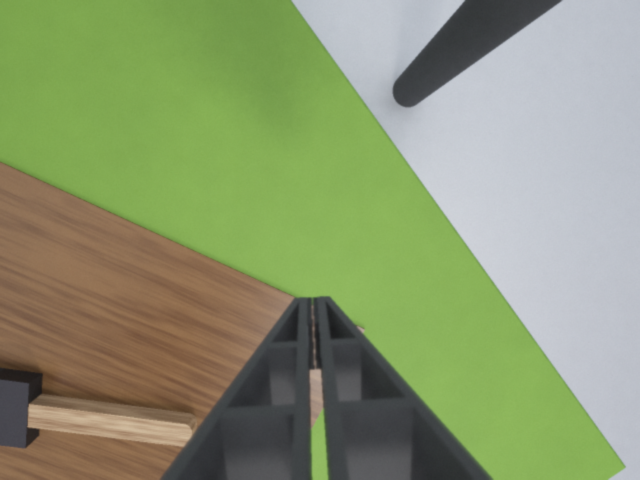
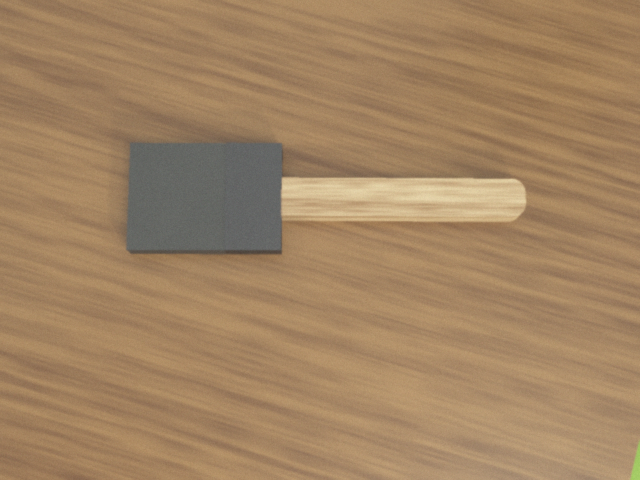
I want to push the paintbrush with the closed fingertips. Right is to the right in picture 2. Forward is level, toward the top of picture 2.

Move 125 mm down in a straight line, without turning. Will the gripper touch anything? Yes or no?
No
